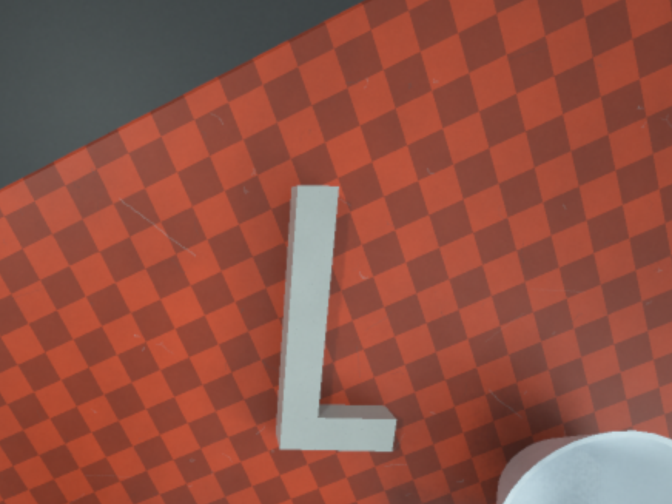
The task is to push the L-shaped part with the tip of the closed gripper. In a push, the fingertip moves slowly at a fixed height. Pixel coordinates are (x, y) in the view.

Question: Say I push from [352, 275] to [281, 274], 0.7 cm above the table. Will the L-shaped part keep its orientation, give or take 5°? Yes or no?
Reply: No
